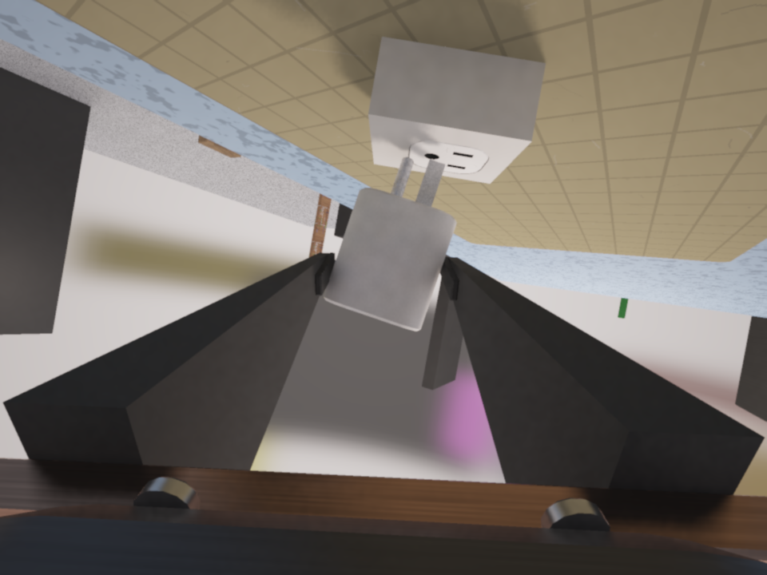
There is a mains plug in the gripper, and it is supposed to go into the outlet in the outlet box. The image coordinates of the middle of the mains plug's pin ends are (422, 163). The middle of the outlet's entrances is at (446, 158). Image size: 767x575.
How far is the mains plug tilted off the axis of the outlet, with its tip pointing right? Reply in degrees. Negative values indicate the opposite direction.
9
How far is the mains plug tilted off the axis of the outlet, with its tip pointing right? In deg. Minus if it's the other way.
9
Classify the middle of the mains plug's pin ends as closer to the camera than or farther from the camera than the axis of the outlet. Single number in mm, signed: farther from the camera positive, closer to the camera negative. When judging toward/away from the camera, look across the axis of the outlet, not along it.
-1.3
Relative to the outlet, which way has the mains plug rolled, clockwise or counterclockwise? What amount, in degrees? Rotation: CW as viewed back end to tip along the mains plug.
0°
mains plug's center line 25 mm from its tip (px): (402, 224)
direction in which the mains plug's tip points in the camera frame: [0.32, -0.95, 0.00]
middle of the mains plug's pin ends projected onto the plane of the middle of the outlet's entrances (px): (424, 154)
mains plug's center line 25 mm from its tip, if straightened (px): (411, 226)
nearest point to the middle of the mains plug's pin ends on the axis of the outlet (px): (444, 168)
